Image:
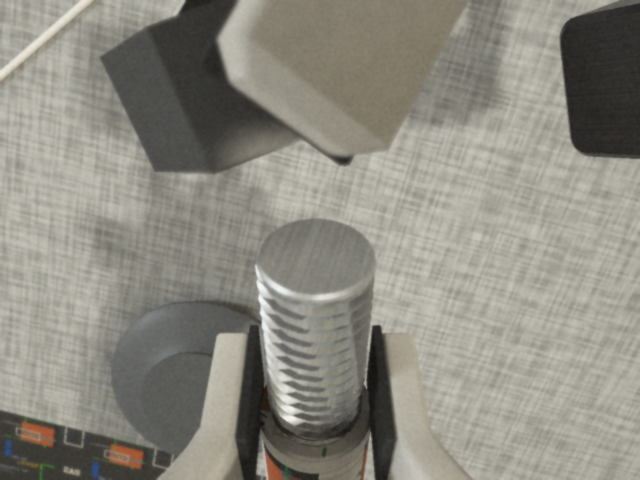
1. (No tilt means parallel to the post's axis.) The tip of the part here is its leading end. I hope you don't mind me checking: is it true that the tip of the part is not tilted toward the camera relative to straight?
No
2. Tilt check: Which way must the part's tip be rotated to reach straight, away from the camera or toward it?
The tip must be rotated 18° away from the camera.
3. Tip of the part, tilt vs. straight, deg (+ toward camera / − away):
18°
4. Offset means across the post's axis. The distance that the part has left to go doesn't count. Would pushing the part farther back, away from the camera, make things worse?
Yes
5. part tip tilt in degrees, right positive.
19
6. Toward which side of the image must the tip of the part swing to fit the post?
Left
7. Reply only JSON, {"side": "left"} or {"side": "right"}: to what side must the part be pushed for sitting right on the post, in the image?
{"side": "right"}
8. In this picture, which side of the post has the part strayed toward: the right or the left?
It has strayed toward the left.
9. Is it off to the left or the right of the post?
left
